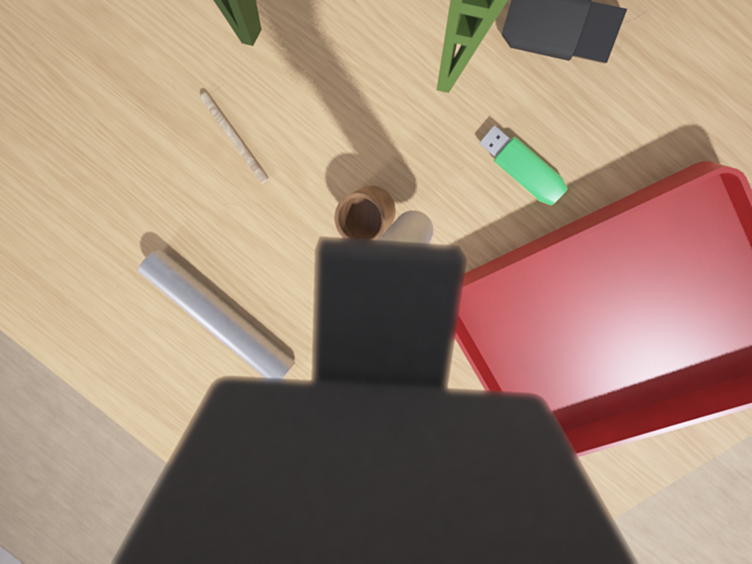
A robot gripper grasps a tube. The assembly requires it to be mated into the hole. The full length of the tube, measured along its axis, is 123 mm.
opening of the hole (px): [359, 219]
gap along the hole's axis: 1.3 mm

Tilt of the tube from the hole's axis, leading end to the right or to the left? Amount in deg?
1 deg left
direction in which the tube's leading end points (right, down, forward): [0.22, -0.32, 0.92]

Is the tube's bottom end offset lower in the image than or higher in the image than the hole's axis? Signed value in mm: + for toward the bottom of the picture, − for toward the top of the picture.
3.6

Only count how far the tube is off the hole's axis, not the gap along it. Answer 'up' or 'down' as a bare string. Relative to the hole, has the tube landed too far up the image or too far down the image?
down
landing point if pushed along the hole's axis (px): [413, 229]
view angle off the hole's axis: 20 deg
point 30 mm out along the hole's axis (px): [342, 233]
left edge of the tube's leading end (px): [393, 229]
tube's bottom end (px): [413, 230]
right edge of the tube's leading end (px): [433, 231]

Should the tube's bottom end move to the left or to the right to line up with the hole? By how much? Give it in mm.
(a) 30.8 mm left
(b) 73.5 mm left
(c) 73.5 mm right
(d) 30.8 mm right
a

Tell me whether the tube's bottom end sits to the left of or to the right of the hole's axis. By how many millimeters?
30.8 mm right
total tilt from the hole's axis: 2 deg
